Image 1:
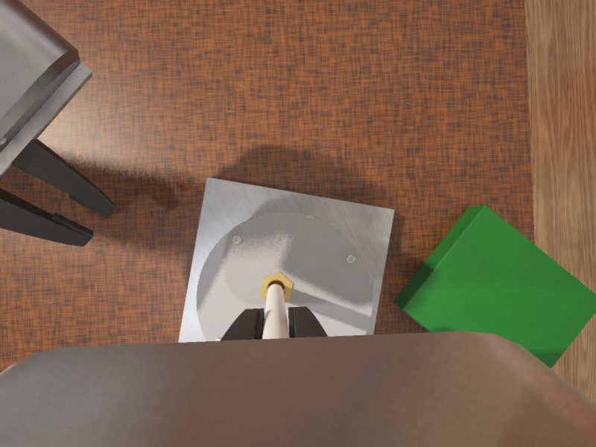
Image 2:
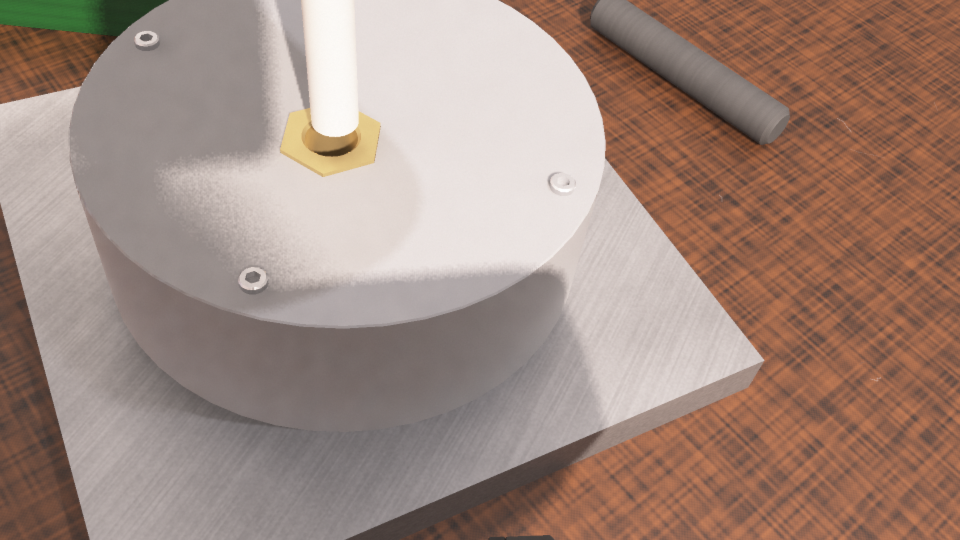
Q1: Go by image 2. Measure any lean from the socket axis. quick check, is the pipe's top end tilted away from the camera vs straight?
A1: yes

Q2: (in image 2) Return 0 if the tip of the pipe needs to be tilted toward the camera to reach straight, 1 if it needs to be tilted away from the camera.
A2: 1

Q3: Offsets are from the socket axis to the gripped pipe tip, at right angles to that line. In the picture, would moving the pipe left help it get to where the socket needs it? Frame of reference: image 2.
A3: Yes
